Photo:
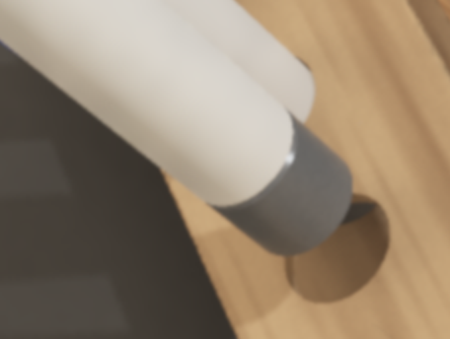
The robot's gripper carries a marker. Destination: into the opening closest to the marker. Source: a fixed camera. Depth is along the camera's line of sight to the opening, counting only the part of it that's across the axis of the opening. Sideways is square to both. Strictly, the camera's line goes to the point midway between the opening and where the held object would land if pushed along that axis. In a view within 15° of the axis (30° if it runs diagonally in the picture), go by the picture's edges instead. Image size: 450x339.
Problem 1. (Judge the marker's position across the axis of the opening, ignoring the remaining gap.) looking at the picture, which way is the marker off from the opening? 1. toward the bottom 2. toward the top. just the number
2

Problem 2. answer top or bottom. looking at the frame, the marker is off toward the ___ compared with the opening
top

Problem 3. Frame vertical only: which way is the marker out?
Toward the top

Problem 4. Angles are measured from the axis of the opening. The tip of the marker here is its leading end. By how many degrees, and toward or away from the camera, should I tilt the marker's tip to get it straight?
2.6 degrees, away from the camera.

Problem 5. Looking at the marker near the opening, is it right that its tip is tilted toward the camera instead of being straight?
Yes
